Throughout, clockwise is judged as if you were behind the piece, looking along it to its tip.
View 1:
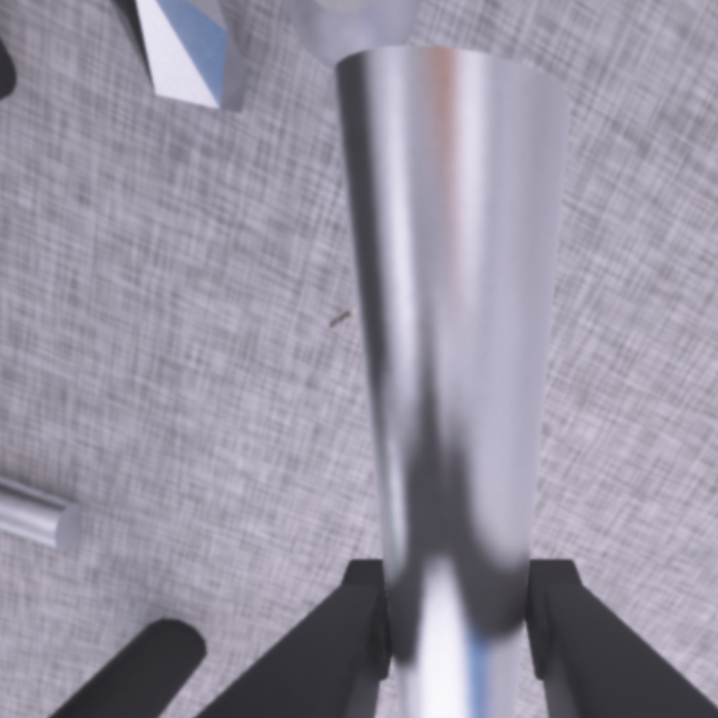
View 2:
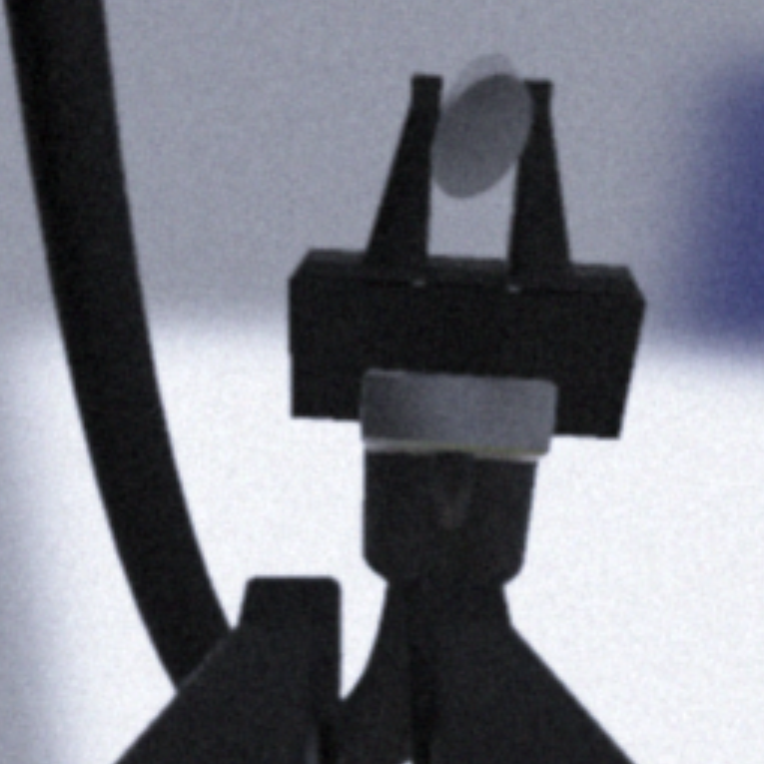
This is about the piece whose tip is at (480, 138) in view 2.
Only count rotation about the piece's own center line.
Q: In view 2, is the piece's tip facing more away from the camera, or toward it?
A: Toward
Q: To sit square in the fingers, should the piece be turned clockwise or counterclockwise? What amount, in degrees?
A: 30° clockwise
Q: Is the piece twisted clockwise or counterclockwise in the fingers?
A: Counterclockwise
